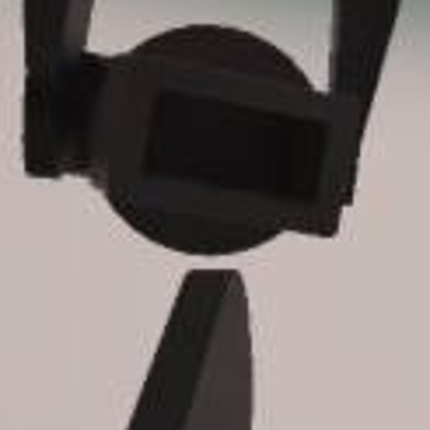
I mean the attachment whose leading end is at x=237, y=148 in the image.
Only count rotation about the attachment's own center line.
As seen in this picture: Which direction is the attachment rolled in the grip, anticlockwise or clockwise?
Clockwise

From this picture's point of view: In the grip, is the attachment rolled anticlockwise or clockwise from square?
Clockwise
